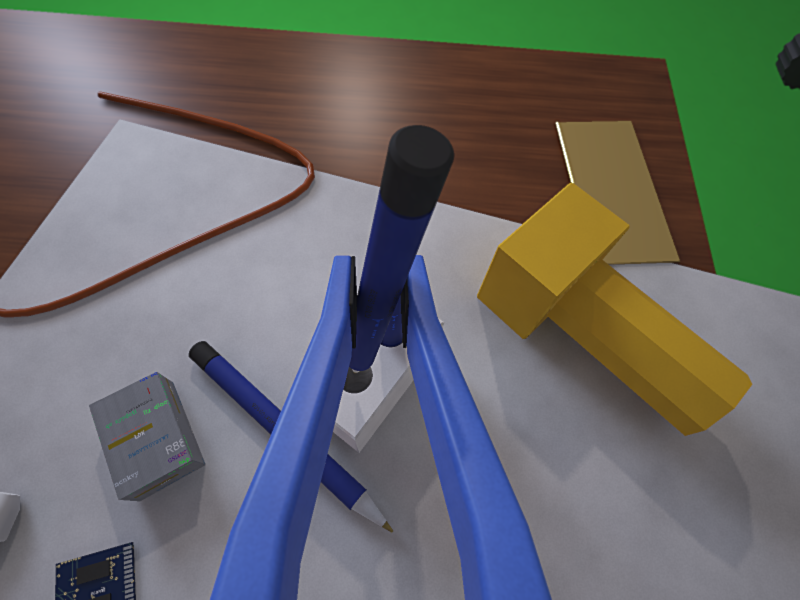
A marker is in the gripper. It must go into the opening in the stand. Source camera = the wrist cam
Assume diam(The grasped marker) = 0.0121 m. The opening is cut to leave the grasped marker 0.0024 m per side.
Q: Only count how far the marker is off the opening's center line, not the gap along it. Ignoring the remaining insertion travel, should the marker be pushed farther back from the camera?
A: Yes.

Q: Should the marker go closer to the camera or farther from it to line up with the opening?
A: Farther
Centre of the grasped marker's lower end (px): (355,372)
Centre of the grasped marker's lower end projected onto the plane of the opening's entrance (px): (356,377)
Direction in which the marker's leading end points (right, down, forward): [-0.15, 0.43, 0.89]

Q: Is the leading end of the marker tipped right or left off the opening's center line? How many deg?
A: Left, 8°
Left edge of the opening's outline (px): (336,378)
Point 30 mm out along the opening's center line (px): (350,355)
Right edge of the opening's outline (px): (372,372)
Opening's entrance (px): (354,375)
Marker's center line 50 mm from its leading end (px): (367,331)
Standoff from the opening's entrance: 8.6 mm
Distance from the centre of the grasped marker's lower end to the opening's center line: 1.1 mm
